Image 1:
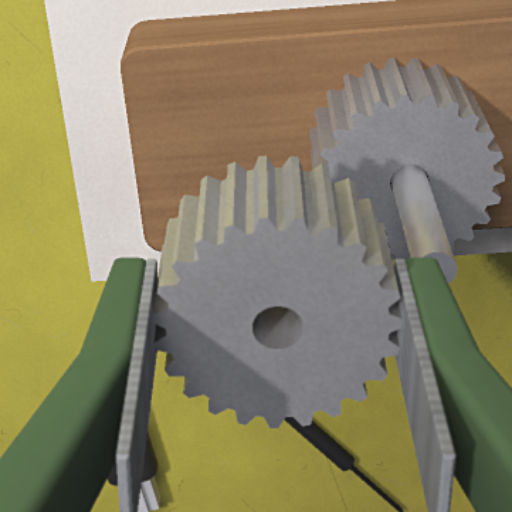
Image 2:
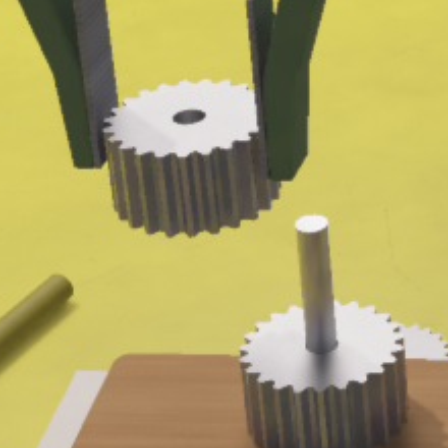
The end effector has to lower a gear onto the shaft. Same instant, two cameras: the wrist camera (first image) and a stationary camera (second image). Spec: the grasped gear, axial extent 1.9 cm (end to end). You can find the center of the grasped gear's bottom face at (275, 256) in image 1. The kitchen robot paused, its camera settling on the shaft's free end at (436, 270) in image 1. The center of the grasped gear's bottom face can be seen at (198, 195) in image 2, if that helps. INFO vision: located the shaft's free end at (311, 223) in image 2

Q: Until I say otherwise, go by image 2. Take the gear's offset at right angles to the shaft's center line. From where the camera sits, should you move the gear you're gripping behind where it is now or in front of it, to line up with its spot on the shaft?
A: In front
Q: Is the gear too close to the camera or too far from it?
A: Too far
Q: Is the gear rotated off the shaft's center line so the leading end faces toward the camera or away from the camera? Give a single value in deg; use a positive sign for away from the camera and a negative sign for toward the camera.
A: 0
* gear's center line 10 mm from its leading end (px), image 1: (276, 293)
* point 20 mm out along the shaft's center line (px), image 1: (459, 347)
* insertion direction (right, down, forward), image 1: [0.00, -0.40, 0.92]
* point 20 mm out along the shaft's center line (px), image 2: (303, 138)
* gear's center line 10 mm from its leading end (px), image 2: (193, 153)
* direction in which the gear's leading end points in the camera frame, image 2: [0.02, 0.91, 0.40]
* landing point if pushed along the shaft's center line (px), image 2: (199, 206)
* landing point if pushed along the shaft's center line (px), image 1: (274, 247)
